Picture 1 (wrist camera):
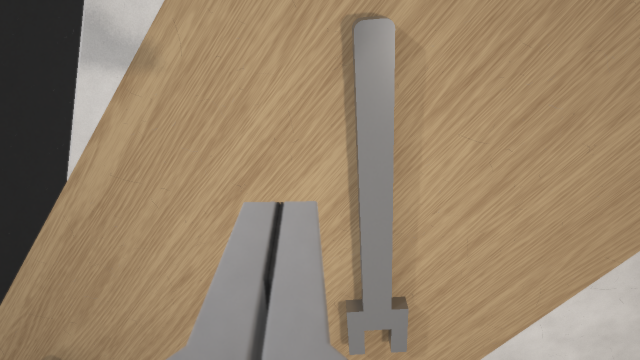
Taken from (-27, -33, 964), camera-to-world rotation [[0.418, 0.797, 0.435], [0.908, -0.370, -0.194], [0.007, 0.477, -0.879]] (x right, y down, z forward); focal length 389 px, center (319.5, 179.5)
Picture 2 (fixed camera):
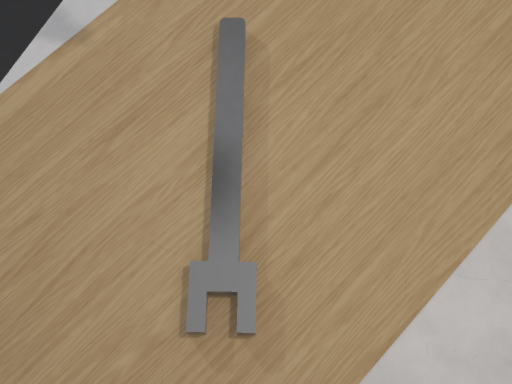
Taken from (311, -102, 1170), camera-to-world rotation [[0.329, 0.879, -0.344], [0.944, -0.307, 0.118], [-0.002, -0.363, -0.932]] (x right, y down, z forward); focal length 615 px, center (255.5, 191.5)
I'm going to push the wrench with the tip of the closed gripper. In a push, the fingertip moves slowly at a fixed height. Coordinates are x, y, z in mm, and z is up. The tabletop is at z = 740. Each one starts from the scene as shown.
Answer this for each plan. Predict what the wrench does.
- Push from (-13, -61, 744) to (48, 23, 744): It slides, and turns clockwise by about 25° (seen from above).
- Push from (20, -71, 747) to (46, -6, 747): It slides, and turns clockwise by about 15° (seen from above).
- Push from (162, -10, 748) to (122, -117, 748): It slides, and turns clockwise by about 20° (seen from above).
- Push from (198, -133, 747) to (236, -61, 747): It slides, and turns counterclockwise by about 25° (seen from above).
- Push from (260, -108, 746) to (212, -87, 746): It slides along with almost no turn.
